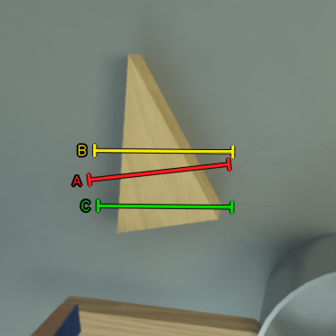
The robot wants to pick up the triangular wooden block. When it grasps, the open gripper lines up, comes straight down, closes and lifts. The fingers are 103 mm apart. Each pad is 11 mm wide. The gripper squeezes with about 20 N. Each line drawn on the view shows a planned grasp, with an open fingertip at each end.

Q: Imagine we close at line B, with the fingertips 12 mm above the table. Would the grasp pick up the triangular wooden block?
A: Yes.
